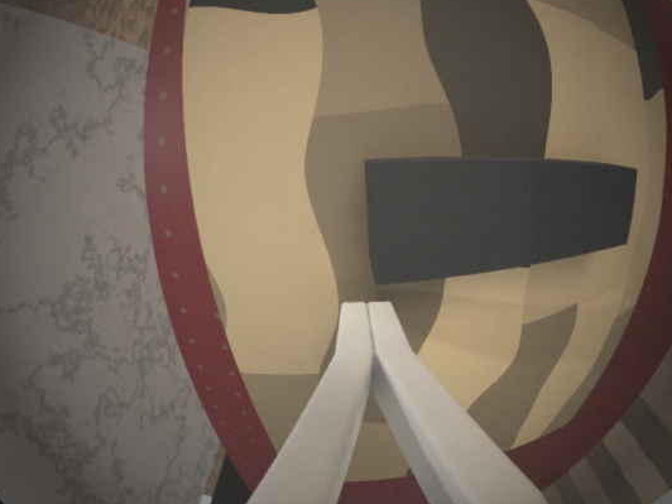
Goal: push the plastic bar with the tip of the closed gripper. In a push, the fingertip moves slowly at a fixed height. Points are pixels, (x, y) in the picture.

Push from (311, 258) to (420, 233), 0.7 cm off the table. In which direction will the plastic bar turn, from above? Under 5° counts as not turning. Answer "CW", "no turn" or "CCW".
no turn
